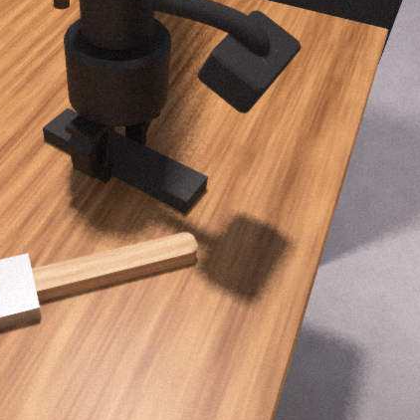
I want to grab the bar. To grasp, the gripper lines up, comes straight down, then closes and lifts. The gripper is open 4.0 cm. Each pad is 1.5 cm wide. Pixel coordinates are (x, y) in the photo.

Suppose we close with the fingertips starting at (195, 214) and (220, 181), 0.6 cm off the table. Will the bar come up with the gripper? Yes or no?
No
